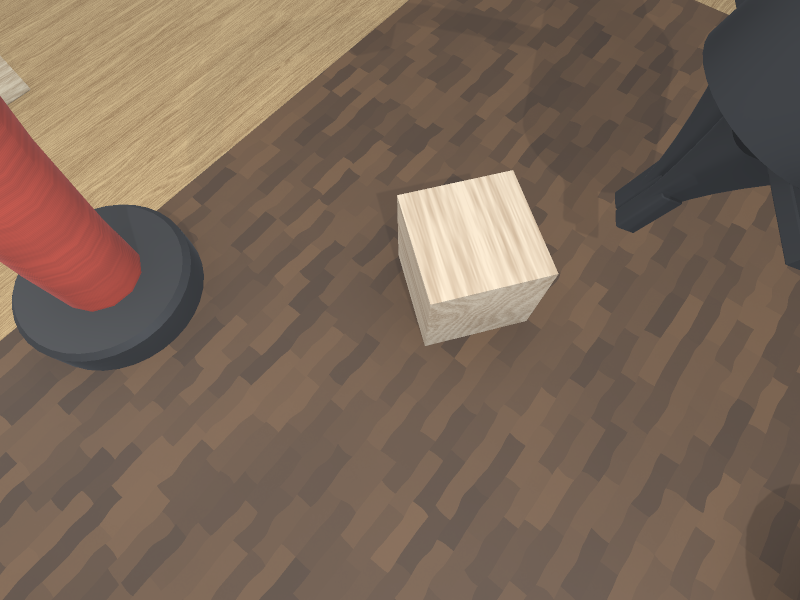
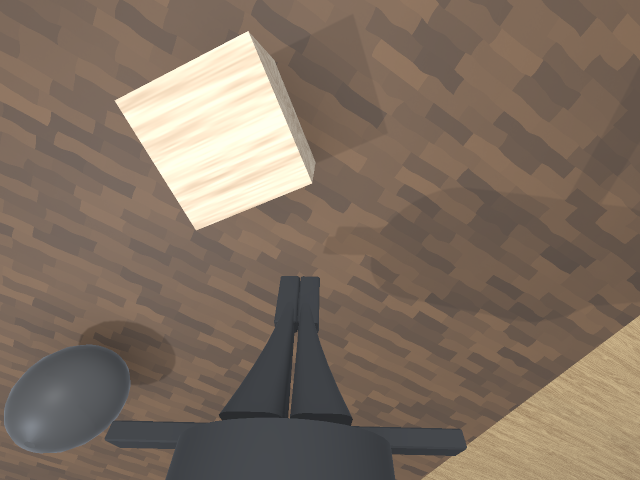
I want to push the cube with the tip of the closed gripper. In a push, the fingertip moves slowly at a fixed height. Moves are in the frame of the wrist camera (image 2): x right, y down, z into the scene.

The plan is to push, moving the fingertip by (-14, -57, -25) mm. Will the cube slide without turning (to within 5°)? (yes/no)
no

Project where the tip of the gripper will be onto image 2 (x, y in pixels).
(264, 162)

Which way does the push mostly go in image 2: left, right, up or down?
up

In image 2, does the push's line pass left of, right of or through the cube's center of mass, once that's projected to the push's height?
Right of it
